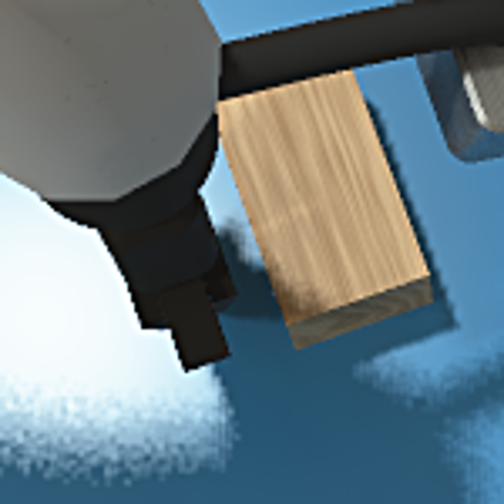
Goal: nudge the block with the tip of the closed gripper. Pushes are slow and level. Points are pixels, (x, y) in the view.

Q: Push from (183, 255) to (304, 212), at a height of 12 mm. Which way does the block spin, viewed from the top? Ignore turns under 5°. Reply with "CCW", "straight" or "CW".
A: straight
